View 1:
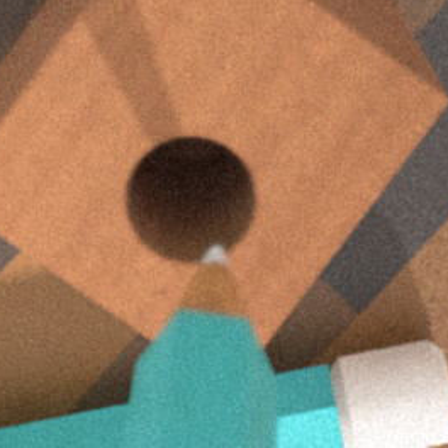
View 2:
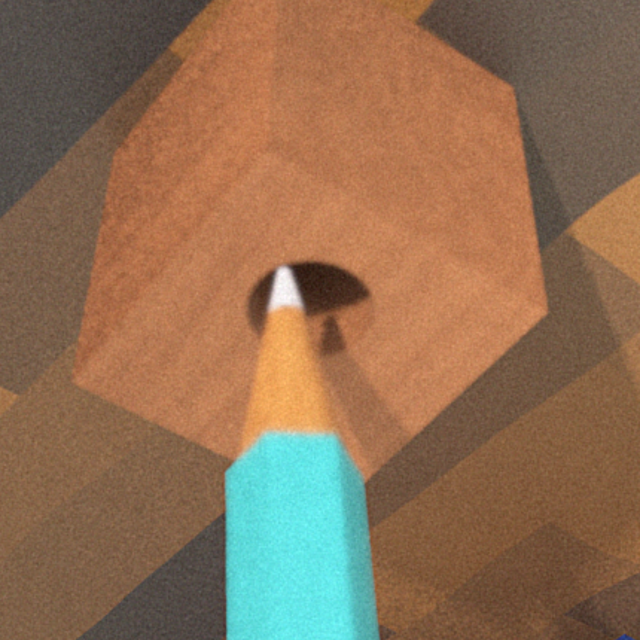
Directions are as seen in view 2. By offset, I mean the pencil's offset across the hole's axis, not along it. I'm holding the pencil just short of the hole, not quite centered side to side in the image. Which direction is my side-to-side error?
Leftward.
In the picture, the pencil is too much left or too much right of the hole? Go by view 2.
Too much left
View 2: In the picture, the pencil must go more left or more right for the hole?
More right
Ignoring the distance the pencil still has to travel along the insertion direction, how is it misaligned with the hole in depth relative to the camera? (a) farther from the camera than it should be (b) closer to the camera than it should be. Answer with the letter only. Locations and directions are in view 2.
b
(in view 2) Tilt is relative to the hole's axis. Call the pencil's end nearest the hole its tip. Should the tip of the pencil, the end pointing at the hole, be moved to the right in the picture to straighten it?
Yes
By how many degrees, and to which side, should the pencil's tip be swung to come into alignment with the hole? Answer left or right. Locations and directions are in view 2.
3 degrees, right
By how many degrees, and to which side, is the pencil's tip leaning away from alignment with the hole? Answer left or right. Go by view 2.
3 degrees, left
